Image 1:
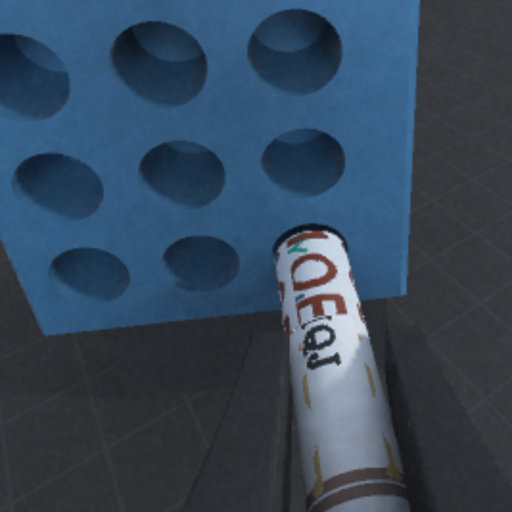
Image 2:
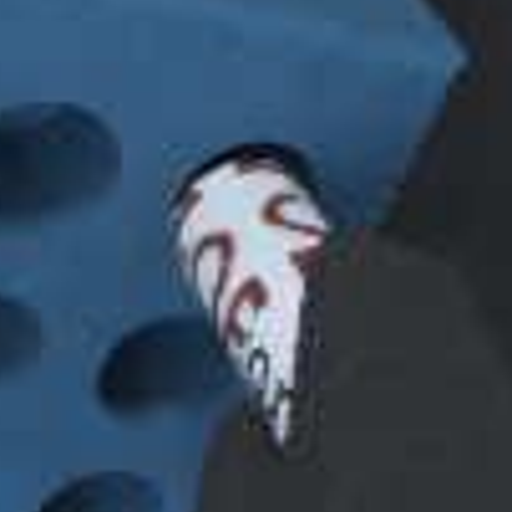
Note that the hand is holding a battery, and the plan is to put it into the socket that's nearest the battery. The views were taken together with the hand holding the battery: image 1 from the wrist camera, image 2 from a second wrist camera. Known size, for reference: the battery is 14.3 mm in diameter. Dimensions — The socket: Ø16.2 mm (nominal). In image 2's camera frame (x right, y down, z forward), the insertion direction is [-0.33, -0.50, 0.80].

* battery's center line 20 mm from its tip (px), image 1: x=327, y=343
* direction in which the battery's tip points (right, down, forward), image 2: [-0.40, -0.46, 0.79]
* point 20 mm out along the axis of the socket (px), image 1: x=320, y=336
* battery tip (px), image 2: x=236, y=218
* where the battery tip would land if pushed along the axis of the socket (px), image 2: x=229, y=203
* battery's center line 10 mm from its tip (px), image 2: x=273, y=276
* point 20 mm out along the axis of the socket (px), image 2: x=311, y=334
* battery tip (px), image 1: x=310, y=254
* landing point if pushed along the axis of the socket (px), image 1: x=309, y=245
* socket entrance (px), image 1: x=309, y=253

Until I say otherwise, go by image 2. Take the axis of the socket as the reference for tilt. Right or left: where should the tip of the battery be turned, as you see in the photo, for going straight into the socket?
right

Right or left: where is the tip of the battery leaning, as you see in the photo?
left
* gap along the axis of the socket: 2 mm

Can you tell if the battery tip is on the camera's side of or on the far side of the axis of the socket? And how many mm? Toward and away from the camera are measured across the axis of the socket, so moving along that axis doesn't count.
1 mm to the camera's side

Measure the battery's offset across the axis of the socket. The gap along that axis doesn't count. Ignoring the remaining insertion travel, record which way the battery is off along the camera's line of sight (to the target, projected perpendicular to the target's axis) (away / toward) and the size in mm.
Toward, 1 mm
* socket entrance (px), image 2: x=247, y=205

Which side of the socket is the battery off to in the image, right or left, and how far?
Left, 2 mm

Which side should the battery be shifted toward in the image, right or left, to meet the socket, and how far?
Right, 2 mm

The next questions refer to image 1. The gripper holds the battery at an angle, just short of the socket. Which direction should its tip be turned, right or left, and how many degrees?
Right, 3.1 degrees

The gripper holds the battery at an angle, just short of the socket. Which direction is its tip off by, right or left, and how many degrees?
Left, 3.1 degrees
